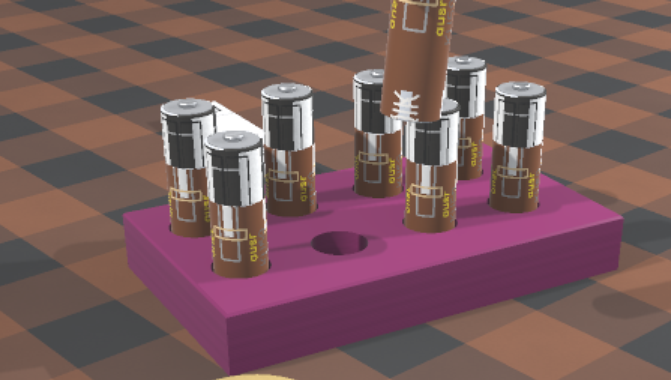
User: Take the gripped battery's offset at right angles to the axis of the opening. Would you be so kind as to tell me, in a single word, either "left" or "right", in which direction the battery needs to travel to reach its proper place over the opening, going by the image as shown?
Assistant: left

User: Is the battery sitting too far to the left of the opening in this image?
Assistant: No

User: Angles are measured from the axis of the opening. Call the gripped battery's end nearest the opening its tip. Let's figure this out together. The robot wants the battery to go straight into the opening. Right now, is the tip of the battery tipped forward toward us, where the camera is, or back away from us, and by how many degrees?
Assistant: Forward toward us, 5 degrees.

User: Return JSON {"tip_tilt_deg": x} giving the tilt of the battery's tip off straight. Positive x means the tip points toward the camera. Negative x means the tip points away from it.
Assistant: {"tip_tilt_deg": 5}

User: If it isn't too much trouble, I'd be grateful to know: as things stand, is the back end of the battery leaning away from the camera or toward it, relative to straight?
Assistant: Away

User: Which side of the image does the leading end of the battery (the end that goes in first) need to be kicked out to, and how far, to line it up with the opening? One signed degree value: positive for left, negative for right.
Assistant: -6°

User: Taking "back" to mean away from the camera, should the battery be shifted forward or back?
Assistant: back

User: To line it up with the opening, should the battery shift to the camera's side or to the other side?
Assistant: the other side

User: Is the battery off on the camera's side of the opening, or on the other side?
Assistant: the camera's side
